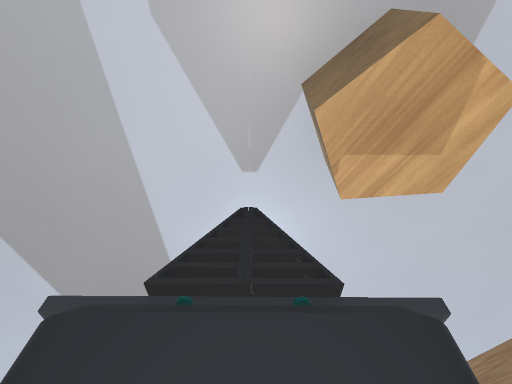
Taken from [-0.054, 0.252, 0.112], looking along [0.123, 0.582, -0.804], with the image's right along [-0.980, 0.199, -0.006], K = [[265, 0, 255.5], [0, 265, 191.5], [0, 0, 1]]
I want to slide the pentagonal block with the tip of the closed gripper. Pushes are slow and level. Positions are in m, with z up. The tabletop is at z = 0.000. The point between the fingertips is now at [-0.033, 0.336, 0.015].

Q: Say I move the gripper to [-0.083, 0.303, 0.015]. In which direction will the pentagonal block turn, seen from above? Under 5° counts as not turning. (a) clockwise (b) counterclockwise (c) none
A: c

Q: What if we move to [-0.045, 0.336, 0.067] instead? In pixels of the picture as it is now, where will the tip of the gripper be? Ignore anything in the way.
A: [281, 318]

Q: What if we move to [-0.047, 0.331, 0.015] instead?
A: [276, 205]

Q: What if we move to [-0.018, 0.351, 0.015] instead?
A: [228, 241]

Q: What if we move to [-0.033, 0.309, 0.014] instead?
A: [235, 168]

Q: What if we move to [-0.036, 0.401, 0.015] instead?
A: [276, 292]
